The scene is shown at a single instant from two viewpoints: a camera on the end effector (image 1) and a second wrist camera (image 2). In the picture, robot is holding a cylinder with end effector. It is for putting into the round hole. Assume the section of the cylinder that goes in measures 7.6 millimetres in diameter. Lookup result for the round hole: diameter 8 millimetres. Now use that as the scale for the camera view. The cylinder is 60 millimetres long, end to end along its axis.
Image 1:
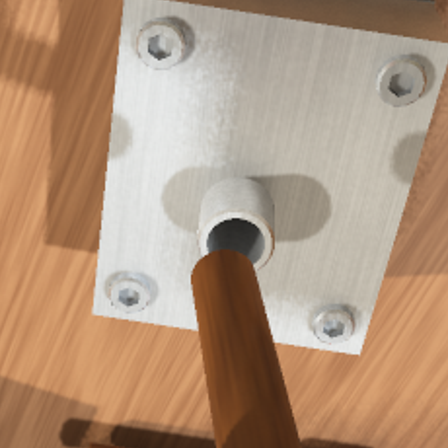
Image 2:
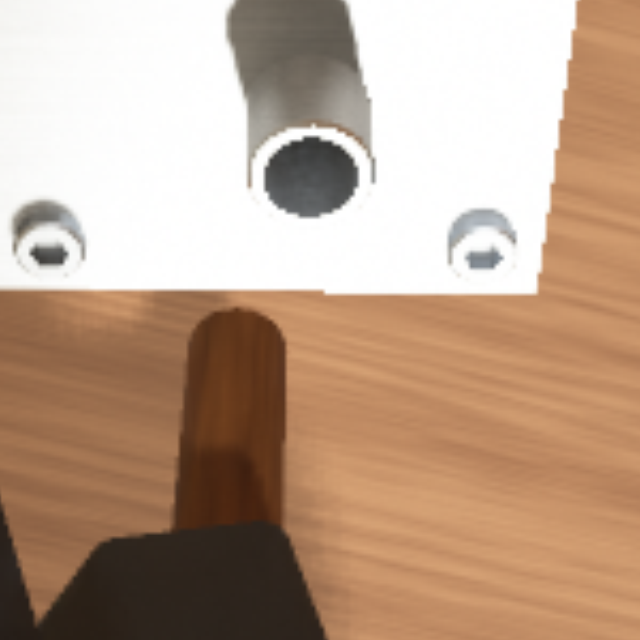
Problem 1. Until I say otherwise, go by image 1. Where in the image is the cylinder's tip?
(223, 278)
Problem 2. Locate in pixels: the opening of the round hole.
(235, 244)
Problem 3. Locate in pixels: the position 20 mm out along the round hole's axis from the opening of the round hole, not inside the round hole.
(231, 324)
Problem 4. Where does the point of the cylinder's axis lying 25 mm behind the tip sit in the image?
(250, 408)
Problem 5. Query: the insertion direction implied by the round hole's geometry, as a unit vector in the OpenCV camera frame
[0.08, -0.57, 0.81]
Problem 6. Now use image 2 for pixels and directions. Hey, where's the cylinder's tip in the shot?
(237, 350)
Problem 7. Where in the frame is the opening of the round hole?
(310, 178)
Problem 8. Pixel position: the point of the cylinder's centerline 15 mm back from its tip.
(230, 463)
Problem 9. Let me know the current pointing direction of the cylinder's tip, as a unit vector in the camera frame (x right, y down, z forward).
[0.02, -0.64, 0.77]
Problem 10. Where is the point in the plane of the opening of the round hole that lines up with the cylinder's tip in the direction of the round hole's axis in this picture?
(236, 197)
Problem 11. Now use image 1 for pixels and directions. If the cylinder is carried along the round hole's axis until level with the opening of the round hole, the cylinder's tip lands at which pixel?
(228, 202)
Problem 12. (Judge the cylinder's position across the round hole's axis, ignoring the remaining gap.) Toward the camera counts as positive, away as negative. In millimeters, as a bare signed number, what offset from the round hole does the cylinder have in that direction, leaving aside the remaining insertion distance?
6
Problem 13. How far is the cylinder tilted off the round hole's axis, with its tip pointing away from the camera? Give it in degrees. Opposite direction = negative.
+1
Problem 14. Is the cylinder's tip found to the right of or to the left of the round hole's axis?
left
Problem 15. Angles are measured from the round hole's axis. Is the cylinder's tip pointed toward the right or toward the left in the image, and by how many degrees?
Toward the left, 8°
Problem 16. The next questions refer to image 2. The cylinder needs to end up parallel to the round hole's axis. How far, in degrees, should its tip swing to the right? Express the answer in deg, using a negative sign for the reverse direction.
-2
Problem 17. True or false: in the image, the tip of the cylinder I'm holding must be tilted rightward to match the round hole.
False
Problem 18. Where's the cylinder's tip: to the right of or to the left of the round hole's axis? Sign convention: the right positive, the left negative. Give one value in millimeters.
-6
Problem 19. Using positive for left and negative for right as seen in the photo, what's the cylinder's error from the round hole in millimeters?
+6 mm
